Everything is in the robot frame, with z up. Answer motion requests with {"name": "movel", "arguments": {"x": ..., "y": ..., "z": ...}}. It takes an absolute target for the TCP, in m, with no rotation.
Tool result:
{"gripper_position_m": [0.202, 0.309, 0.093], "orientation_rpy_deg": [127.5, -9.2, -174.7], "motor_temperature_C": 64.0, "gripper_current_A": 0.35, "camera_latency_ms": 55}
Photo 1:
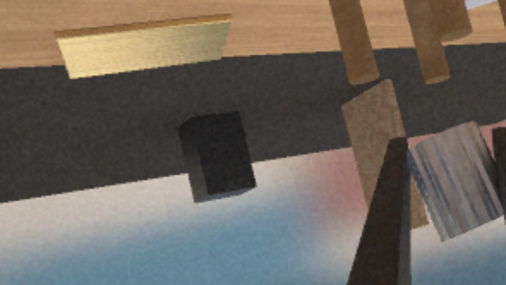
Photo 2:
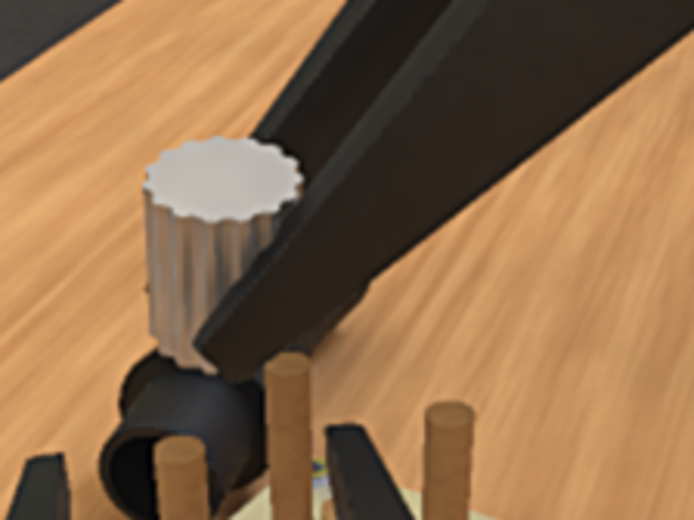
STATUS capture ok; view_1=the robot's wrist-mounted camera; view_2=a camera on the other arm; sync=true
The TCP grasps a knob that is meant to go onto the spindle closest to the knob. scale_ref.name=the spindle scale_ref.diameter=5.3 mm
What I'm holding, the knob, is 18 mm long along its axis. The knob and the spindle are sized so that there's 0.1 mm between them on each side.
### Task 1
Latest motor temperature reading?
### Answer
64.0 C
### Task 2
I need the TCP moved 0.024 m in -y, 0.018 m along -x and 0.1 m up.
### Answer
{"name": "movel", "arguments": {"x": 0.184, "y": 0.285, "z": 0.193}}
